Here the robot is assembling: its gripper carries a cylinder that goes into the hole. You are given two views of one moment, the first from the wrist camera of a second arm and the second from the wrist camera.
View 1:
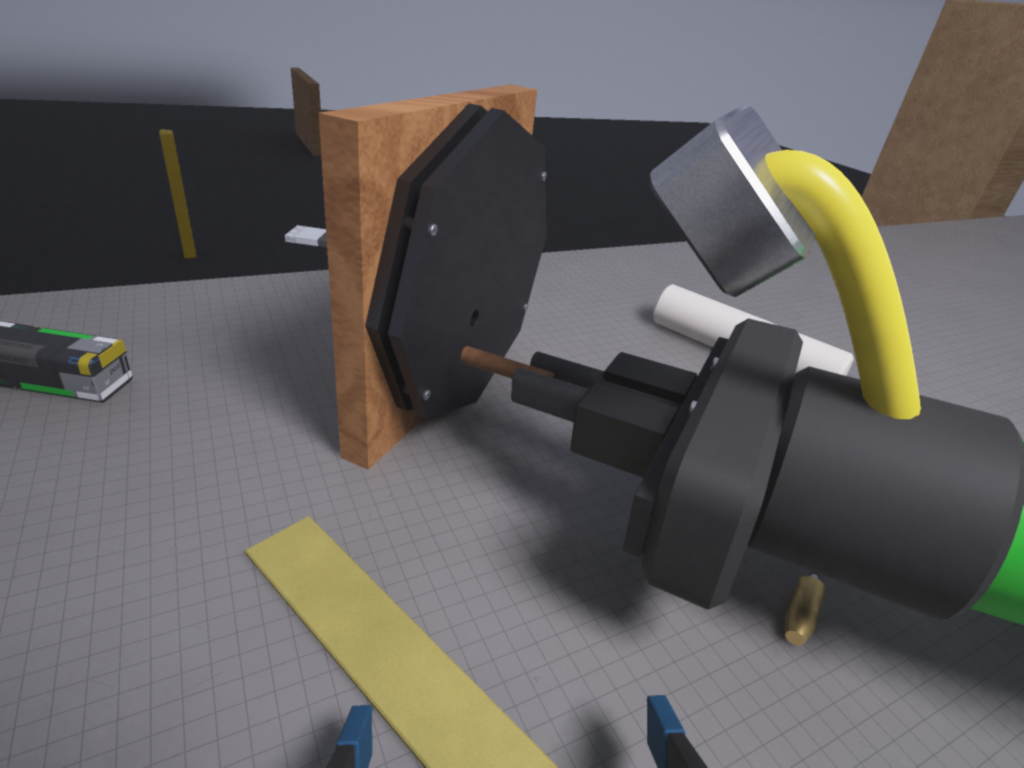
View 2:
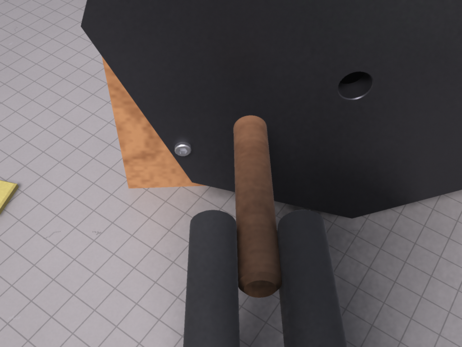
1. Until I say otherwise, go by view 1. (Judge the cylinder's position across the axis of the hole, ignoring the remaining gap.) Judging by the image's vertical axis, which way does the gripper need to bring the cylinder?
Up

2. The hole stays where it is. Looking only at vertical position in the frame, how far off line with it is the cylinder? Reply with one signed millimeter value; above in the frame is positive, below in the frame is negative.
-16.5 mm

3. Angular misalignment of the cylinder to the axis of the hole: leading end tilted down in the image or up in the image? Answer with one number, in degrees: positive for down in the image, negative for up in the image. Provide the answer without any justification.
1

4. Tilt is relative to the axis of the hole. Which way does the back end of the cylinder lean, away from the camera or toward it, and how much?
Toward the camera, 5 degrees.

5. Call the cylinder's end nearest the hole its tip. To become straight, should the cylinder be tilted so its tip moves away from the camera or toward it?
It should be tilted so its tip moves toward the camera.

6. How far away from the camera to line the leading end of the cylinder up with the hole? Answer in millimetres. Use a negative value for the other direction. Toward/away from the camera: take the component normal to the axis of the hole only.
19.8

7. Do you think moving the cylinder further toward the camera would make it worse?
Yes
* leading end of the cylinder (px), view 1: (463, 353)
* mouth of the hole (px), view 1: (474, 318)
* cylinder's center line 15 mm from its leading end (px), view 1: (493, 363)
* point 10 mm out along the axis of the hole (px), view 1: (493, 324)
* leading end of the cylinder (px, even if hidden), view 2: (249, 125)
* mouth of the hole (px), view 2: (355, 86)
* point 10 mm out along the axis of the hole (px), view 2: (365, 115)
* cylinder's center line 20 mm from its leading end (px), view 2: (254, 191)
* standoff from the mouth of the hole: 8.5 mm
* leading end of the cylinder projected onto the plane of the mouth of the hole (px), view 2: (246, 100)
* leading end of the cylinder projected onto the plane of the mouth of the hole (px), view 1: (446, 348)

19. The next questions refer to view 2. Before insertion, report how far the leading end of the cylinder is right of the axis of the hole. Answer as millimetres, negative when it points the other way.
-25.4
